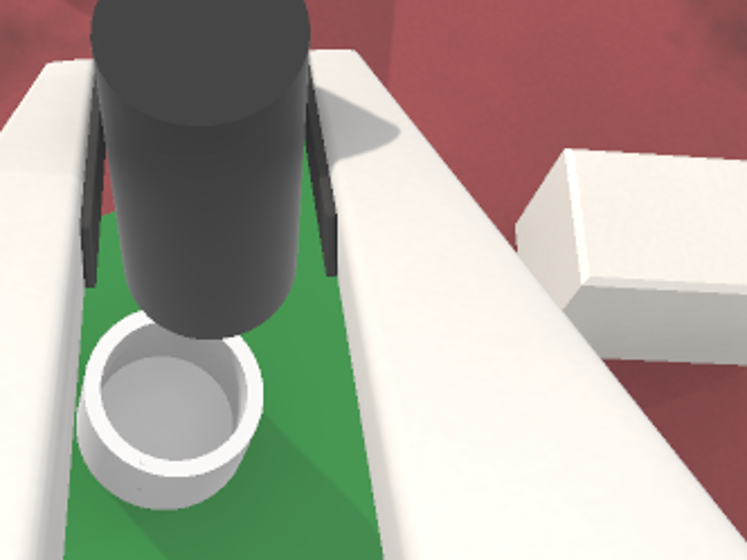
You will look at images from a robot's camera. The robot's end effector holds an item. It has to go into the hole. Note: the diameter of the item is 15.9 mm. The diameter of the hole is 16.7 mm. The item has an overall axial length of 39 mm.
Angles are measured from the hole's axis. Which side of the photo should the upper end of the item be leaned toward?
The right.
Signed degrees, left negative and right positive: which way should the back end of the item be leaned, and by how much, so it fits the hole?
+8°
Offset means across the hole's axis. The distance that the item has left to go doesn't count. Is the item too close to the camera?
Yes.
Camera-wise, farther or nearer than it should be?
Nearer
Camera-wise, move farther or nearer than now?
Farther
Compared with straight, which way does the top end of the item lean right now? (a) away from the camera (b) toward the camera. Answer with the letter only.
b
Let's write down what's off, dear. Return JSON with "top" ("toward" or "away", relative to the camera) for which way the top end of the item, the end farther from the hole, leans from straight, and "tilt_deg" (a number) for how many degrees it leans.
{"top": "toward", "tilt_deg": 3}
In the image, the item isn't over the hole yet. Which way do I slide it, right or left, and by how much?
Right, 0.7 mm
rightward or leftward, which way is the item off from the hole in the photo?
leftward
